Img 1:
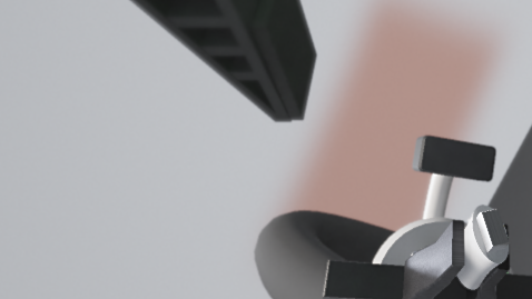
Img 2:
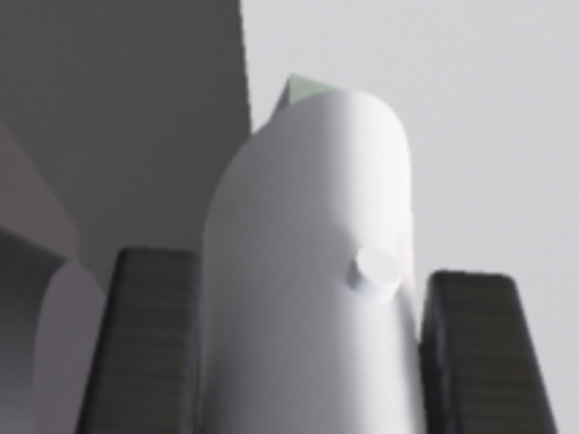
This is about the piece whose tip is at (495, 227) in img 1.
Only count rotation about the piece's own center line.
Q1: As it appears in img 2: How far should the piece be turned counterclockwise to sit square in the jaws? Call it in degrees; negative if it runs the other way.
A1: 17

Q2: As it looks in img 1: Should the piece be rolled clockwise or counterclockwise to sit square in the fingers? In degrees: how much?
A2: 17 degrees clockwise

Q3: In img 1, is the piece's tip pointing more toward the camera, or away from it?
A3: toward

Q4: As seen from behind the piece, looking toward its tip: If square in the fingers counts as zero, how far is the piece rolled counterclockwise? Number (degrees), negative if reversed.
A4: -17
